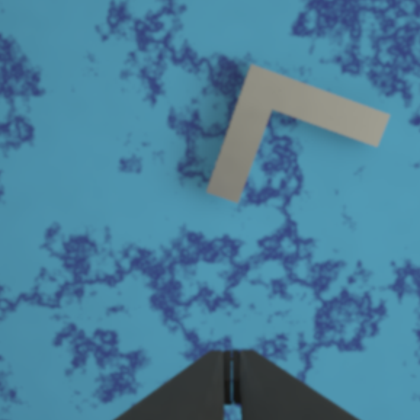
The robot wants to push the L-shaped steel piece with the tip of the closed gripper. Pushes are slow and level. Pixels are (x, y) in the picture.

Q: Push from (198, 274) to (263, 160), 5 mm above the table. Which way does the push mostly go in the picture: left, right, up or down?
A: up

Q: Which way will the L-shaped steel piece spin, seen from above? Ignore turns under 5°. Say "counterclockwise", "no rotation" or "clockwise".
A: no rotation
